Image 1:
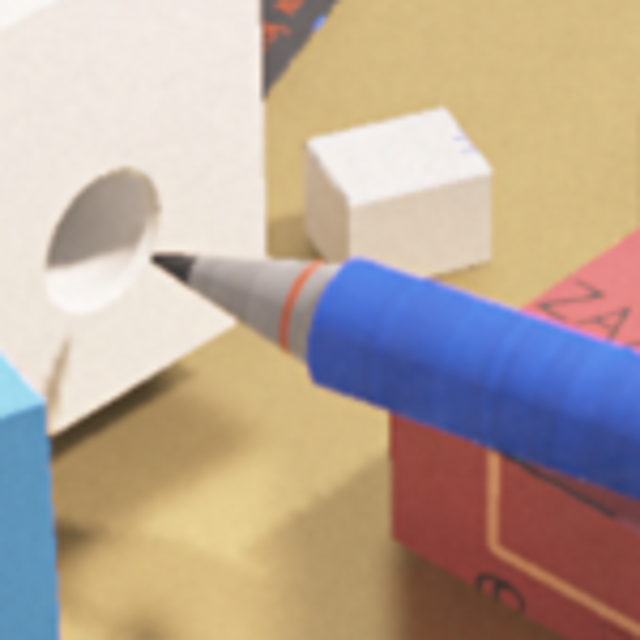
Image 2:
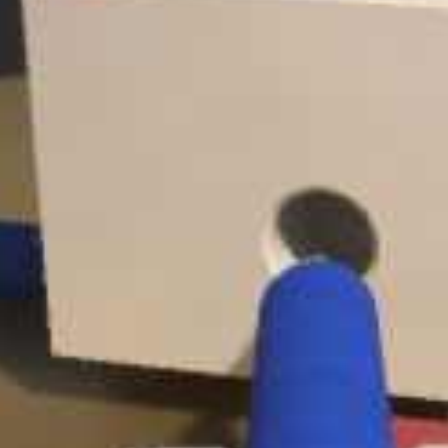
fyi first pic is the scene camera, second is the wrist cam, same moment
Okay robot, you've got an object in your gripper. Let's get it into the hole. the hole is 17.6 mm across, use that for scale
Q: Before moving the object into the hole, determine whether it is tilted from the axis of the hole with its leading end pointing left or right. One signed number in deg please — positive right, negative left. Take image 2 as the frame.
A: -14

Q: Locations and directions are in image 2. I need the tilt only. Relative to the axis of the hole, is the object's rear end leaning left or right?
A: Right

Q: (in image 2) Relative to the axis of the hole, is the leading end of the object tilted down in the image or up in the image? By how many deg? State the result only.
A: Up, 1°
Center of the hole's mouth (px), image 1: (103, 240)
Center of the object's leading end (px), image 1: (152, 257)
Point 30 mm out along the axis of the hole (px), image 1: (273, 340)
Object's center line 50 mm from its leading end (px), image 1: (505, 379)
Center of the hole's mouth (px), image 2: (320, 246)
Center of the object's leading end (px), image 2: (317, 257)
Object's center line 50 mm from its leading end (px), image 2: (319, 381)
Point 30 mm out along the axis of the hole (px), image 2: (270, 305)
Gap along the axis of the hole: 8 mm
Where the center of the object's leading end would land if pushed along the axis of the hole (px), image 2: (328, 244)
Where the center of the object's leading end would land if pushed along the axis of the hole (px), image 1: (111, 232)

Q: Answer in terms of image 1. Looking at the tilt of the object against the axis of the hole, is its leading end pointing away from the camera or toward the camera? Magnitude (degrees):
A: Toward, 10°

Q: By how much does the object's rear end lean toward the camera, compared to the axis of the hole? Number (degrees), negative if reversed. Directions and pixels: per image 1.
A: -10
